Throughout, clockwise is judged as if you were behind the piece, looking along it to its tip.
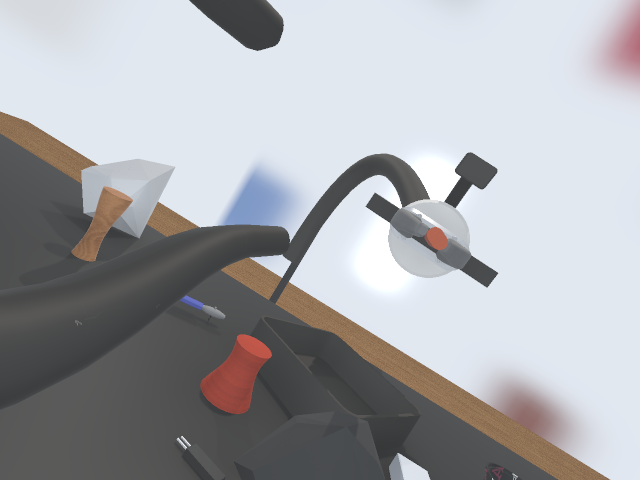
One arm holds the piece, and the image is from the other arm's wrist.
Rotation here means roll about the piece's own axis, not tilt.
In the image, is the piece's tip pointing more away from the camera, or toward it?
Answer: toward
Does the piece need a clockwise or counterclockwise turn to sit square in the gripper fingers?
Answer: clockwise
